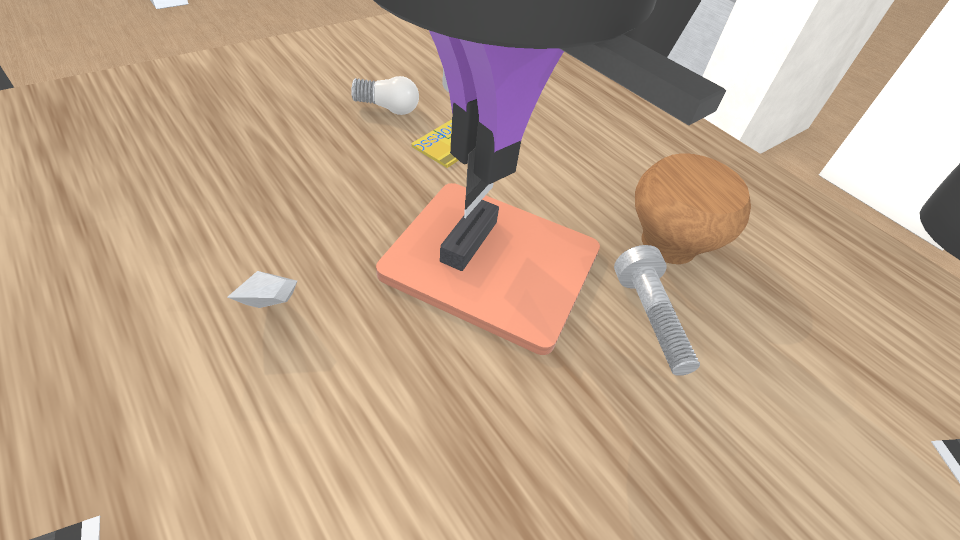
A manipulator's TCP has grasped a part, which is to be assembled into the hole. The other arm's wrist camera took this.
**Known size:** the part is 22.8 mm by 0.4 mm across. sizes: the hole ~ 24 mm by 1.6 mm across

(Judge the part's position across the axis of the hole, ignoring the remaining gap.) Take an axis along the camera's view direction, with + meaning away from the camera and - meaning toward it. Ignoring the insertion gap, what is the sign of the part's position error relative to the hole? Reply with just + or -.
+

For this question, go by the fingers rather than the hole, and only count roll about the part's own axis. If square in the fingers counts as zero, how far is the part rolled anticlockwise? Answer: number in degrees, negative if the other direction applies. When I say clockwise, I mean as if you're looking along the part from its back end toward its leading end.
22.1

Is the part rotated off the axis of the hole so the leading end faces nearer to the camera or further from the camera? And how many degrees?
nearer, 3.2°

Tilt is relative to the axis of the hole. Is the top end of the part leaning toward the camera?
No

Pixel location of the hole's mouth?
(471, 225)

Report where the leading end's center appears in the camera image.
(479, 201)

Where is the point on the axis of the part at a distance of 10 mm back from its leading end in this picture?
(480, 180)

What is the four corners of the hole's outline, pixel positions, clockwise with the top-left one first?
(482, 207), (485, 208), (458, 245), (455, 243)

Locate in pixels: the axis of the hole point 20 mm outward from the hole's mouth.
(475, 186)

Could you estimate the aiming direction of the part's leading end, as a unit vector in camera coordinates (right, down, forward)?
[-0.07, 0.70, 0.71]

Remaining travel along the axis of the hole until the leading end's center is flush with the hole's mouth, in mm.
12.2 mm

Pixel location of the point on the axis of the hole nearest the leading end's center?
(473, 202)

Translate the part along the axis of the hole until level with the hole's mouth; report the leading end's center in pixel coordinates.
(476, 224)
